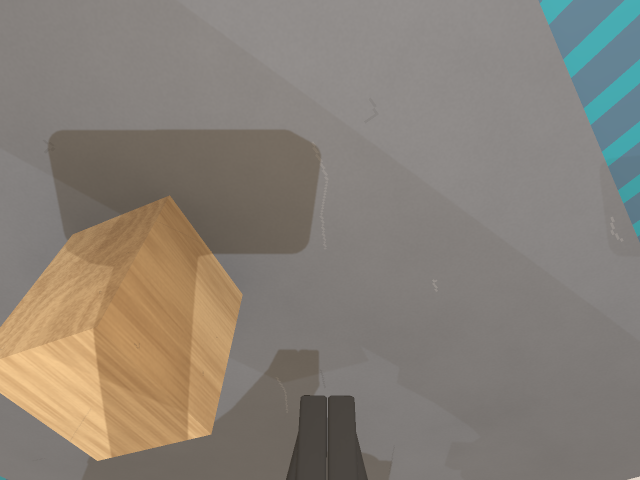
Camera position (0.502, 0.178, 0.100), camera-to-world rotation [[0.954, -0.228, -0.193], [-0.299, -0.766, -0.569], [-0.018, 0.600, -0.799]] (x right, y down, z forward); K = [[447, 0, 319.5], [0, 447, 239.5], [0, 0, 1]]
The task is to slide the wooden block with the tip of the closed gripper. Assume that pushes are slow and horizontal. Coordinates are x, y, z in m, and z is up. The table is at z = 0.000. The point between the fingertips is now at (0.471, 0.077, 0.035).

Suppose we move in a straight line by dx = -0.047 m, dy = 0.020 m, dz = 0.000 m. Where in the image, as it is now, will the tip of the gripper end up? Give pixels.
(125, 402)

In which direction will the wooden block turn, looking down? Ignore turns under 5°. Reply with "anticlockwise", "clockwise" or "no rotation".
clockwise

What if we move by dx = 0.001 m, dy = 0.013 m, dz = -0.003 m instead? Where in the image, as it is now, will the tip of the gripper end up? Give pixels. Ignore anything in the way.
(315, 375)

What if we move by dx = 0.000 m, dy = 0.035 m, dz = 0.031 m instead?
(262, 475)

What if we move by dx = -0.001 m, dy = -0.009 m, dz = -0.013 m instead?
(333, 395)

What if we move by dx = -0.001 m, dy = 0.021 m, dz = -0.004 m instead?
(298, 353)

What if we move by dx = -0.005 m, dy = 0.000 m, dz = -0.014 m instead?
(311, 373)

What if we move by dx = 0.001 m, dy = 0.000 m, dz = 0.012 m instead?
(330, 465)
